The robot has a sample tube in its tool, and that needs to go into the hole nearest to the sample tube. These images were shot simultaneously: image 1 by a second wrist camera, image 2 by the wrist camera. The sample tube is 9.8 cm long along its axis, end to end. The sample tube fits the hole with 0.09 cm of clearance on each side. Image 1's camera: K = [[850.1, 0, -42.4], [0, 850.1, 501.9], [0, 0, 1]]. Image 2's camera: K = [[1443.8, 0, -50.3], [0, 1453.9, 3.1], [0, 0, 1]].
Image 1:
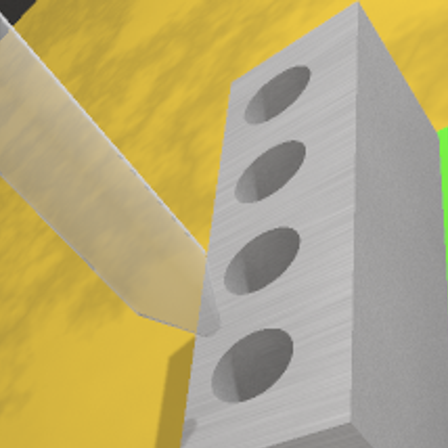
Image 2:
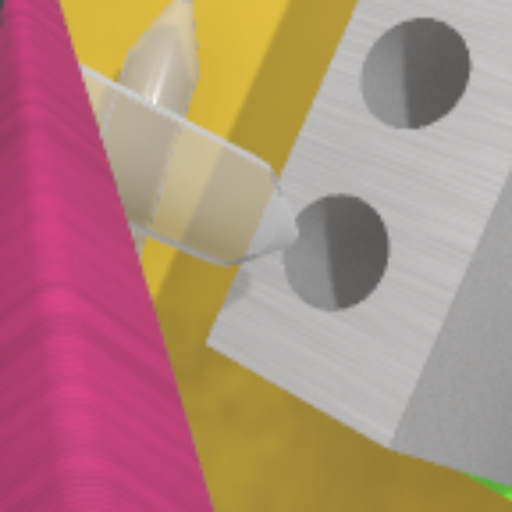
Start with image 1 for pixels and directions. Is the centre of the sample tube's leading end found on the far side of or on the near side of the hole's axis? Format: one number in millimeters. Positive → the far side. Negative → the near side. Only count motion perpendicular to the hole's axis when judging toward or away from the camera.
0
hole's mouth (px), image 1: [250, 365]
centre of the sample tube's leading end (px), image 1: [212, 328]
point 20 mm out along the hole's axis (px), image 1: [192, 301]
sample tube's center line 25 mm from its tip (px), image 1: [130, 240]
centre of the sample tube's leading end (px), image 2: [285, 234]
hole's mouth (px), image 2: [334, 251]
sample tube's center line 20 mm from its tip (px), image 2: [208, 197]
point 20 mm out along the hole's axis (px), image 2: [262, 218]
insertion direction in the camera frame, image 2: [0.67, 0.34, 0.65]
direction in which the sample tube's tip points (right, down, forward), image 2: [0.67, 0.35, 0.66]
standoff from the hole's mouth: 13 mm
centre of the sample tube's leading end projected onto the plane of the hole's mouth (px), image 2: [331, 255]
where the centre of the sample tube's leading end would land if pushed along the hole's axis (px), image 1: [249, 368]
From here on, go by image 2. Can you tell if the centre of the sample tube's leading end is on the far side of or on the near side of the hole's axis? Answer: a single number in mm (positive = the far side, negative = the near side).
0
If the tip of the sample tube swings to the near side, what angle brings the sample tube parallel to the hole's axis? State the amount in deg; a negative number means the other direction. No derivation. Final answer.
0
